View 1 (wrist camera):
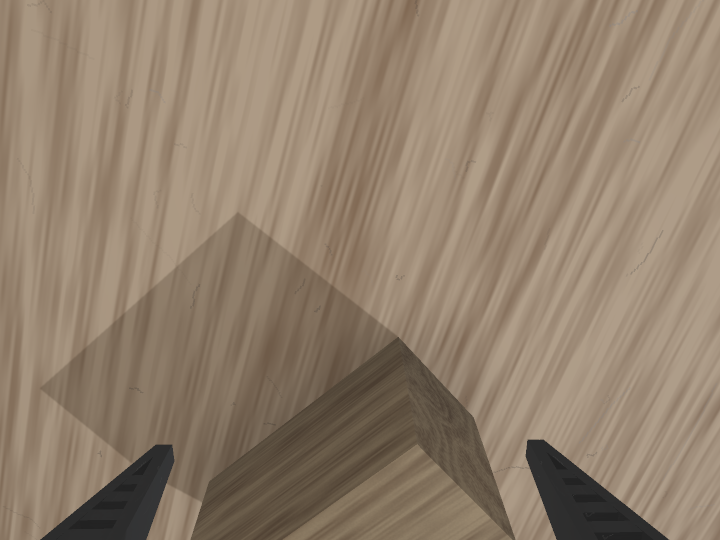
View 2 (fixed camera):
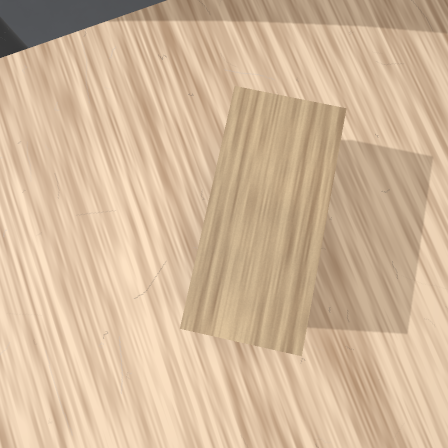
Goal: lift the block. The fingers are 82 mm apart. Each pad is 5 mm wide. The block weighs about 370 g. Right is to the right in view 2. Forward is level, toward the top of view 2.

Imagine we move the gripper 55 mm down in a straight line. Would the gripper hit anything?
No.
